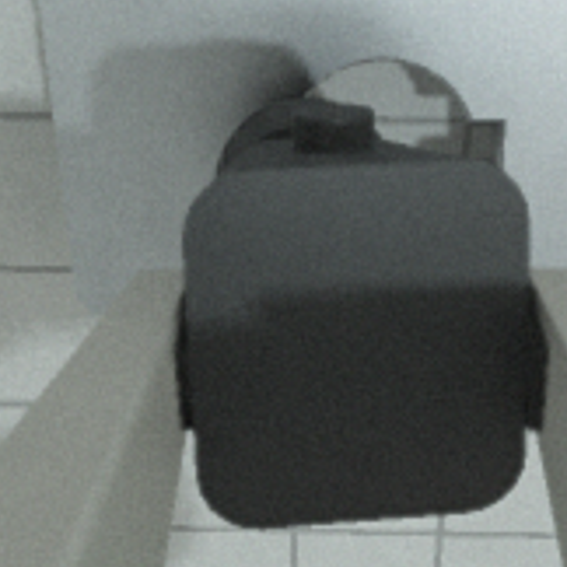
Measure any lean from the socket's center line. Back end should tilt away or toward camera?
away
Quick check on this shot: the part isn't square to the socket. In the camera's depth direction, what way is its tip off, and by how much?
Away from the camera, 9°
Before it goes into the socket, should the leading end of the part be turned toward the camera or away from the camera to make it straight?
toward
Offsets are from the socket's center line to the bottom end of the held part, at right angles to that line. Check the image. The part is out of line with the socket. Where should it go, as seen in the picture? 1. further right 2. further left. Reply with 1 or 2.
1
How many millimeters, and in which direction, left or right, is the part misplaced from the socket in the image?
14.0 mm, left
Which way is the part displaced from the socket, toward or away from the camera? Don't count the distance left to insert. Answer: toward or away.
away
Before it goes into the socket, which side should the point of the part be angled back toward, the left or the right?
It should be angled back toward the right.
